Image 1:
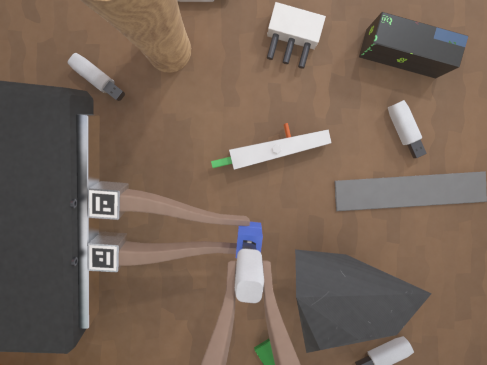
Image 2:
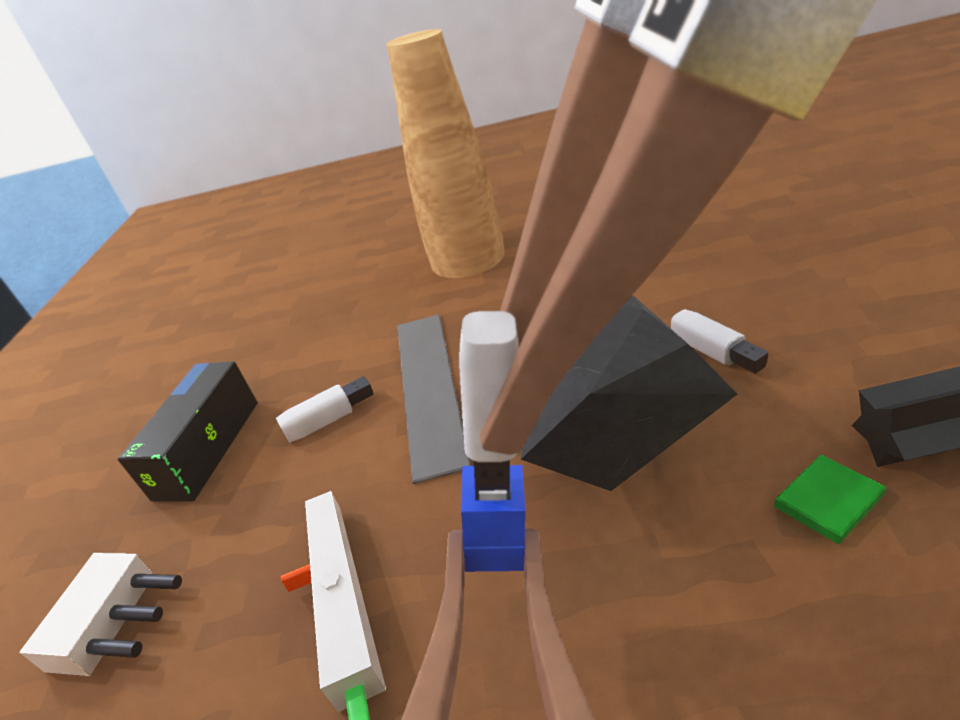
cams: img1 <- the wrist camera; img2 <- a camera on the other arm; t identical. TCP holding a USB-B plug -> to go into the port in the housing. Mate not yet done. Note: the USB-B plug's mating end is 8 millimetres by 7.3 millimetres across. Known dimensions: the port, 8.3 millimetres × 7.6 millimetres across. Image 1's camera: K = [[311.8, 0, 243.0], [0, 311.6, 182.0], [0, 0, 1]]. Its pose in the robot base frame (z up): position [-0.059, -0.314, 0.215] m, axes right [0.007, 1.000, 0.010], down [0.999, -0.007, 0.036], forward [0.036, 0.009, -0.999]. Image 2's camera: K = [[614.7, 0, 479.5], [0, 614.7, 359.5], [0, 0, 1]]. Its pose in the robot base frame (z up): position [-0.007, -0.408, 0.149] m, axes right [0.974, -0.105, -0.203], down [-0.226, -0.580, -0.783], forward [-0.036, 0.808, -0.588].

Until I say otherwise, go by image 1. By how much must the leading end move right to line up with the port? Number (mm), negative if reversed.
0.0

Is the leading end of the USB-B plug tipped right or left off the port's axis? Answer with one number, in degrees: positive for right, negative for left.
0

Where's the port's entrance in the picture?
(249, 247)

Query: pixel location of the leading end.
(249, 249)

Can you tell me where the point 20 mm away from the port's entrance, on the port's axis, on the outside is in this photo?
(249, 263)

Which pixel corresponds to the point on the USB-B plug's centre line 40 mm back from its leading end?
(249, 288)

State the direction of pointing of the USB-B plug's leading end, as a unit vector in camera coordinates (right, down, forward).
[0.01, -0.21, 0.98]

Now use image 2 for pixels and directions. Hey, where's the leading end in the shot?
(492, 479)

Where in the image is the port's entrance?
(492, 487)

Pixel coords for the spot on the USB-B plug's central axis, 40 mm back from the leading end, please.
(489, 338)

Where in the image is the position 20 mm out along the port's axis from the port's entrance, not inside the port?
(491, 425)

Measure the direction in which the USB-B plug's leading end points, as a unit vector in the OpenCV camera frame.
[0.03, 0.80, 0.61]

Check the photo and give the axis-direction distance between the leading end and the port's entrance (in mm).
2.9 mm

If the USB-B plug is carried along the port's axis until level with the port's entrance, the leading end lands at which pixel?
(492, 487)

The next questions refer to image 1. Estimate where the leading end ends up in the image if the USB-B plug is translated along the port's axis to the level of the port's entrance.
(249, 247)

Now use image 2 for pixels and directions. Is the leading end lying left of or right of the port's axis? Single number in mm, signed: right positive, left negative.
-0.1

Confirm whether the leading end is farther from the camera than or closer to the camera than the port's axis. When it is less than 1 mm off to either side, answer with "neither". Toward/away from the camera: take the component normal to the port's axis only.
neither
